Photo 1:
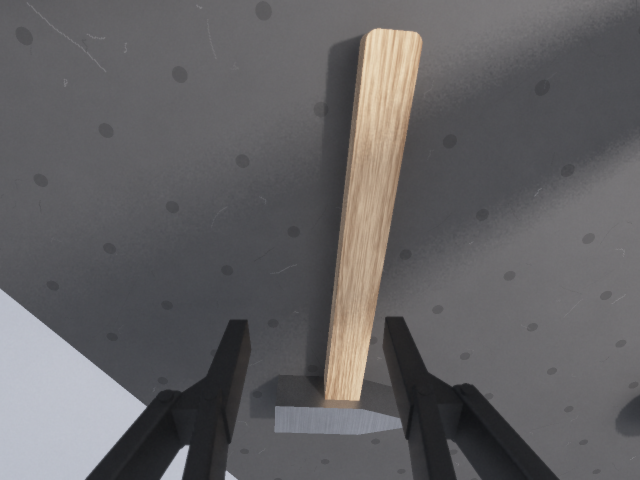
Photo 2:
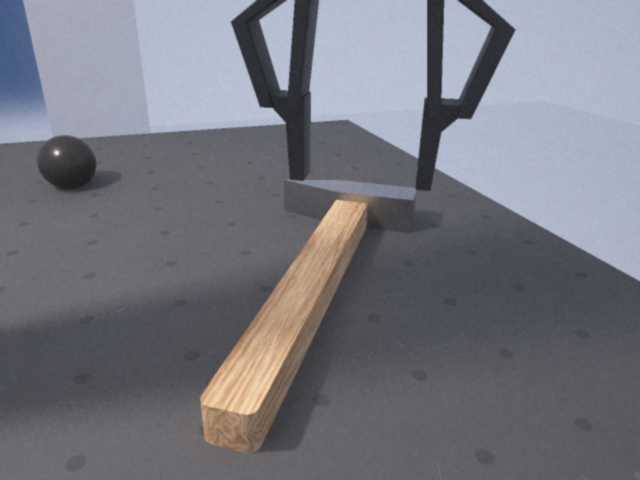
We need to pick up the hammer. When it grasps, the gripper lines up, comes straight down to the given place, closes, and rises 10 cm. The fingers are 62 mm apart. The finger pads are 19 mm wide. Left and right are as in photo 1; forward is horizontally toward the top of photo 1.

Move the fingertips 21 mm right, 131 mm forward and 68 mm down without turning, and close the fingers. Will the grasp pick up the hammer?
No.

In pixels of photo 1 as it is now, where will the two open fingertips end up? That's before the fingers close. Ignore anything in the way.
(292, 18) and (424, 17)
